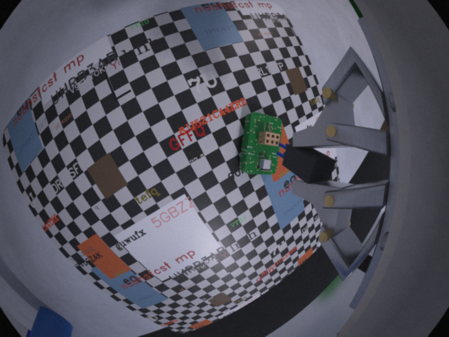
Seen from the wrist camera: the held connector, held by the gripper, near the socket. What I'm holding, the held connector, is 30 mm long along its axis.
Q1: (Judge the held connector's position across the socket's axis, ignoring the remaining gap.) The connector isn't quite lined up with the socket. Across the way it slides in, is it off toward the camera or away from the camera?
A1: toward
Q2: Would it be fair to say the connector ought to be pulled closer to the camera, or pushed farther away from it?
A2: pushed
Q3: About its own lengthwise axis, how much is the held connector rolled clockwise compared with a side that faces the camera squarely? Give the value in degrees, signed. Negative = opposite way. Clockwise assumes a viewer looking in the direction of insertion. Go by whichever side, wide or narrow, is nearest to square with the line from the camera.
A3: -20
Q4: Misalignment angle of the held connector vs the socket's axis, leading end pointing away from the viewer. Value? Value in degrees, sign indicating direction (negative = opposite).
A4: 2
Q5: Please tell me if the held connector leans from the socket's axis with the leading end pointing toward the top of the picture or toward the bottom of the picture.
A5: Up
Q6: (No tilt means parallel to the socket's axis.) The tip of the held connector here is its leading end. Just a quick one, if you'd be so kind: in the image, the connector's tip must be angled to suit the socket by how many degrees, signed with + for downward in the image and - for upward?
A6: +14°
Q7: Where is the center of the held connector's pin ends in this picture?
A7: [285, 148]
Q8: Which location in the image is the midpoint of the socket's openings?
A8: [272, 139]
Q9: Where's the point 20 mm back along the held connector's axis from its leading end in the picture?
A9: [308, 162]
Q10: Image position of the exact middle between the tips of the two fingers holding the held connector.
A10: [302, 163]
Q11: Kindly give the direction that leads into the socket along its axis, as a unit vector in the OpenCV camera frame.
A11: [-0.36, -0.19, 0.92]
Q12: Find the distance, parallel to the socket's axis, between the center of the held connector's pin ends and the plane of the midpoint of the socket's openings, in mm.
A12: 40.1 mm
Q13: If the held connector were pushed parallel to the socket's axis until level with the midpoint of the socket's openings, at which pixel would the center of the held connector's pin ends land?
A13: [251, 144]
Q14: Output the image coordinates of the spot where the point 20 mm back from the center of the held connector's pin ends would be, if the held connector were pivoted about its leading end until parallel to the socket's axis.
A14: [311, 152]
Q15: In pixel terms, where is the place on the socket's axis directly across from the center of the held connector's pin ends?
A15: [309, 141]
